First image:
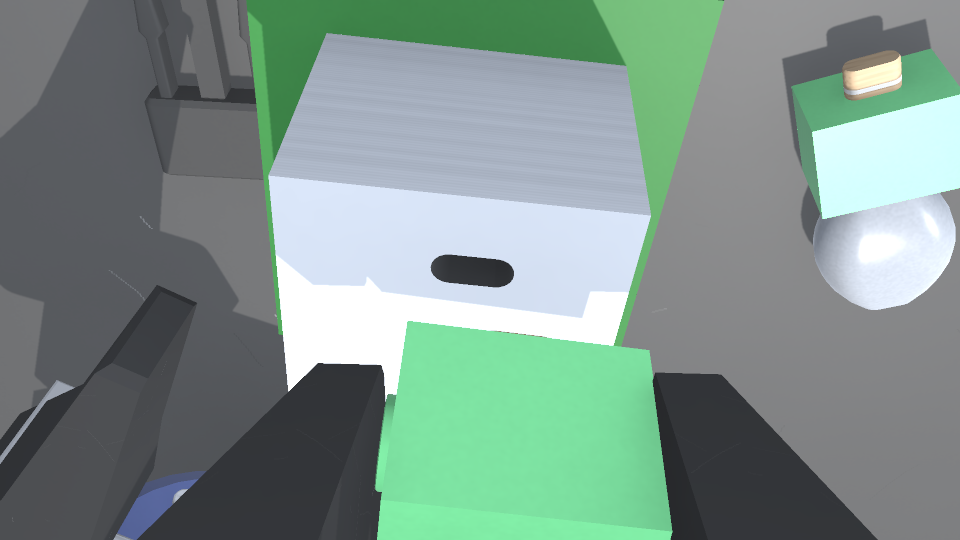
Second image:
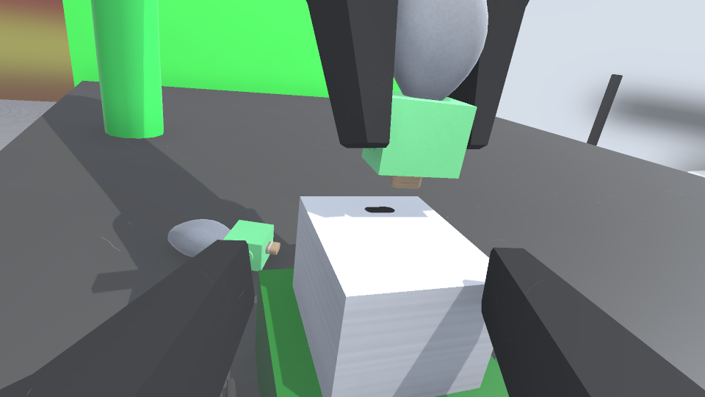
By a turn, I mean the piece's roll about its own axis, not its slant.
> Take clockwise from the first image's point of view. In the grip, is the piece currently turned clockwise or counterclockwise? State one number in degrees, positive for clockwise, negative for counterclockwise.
+8
